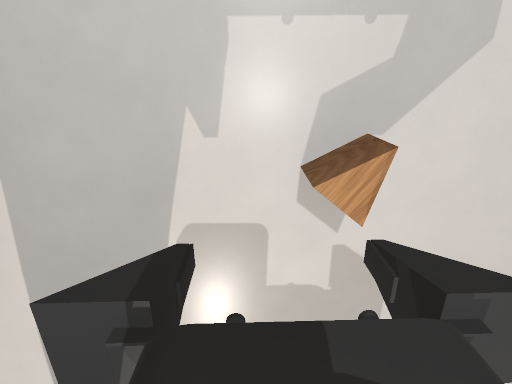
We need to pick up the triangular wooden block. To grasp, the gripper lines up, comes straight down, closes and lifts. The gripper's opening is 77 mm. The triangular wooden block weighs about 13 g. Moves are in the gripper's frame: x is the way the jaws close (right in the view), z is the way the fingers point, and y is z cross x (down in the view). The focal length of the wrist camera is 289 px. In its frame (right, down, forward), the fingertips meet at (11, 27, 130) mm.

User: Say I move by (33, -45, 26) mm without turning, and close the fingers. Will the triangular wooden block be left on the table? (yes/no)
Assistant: no

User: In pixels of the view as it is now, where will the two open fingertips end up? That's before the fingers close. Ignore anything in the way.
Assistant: (264, 142) and (423, 140)

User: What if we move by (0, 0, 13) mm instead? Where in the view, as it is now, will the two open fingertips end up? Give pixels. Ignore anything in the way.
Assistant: (199, 239) and (354, 236)

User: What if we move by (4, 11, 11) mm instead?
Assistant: (209, 261) and (362, 258)

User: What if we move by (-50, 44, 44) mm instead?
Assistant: (135, 277) and (254, 274)

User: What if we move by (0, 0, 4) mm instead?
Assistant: (195, 250) and (361, 246)

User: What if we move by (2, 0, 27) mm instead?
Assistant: (206, 226) and (349, 224)

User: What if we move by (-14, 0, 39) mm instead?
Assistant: (182, 217) and (315, 214)

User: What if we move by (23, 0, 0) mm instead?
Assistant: (246, 253) and (415, 249)
